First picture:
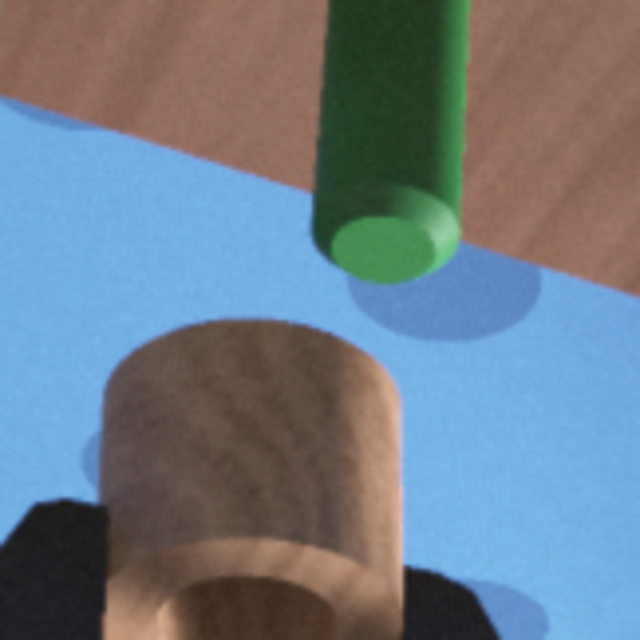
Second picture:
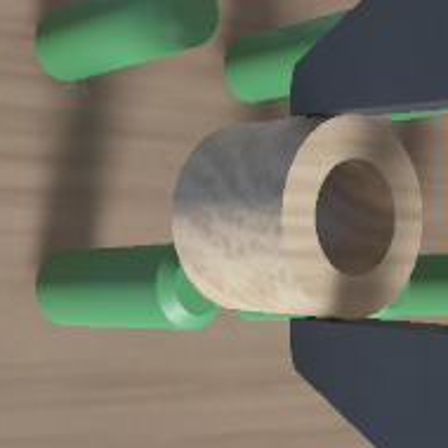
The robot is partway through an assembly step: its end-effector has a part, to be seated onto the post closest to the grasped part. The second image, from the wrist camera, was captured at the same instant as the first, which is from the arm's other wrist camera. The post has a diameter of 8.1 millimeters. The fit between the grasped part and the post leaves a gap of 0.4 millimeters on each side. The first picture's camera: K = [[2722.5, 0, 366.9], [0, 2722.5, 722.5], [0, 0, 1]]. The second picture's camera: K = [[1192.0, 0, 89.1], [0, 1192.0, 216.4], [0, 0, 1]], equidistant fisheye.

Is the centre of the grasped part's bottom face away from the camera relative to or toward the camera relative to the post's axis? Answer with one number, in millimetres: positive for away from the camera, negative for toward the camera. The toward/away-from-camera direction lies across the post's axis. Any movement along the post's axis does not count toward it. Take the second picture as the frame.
-3
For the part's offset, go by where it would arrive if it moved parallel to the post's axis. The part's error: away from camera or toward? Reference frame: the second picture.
Toward the camera.
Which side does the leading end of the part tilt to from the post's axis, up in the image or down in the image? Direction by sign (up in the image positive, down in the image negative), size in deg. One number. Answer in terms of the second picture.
+3
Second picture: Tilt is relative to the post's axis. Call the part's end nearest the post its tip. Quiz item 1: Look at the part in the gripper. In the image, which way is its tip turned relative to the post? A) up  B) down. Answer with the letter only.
A
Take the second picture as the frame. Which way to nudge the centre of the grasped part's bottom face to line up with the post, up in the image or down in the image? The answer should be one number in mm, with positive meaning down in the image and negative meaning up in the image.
+6
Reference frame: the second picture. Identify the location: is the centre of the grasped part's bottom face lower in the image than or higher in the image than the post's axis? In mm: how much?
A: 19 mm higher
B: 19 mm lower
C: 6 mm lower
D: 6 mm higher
D
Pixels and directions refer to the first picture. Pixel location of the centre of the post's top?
[383, 250]
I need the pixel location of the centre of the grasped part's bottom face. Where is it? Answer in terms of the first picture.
[251, 404]
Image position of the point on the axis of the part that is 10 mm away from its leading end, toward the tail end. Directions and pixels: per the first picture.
[248, 567]
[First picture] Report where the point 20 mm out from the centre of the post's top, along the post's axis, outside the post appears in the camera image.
[364, 561]
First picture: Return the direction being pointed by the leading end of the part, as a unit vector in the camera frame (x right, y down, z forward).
[-0.01, -0.88, 0.48]
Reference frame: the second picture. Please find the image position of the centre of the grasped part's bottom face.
[242, 216]
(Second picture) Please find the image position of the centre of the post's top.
[199, 285]
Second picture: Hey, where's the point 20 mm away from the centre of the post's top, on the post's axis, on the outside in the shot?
[355, 281]
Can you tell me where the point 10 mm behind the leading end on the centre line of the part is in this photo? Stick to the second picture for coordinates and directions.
[326, 216]
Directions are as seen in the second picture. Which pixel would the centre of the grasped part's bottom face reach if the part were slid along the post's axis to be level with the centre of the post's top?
[170, 223]
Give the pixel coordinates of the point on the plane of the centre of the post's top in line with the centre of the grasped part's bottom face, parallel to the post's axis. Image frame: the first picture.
[264, 255]
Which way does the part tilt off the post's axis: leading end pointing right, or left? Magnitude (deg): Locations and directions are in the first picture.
Left, 3°
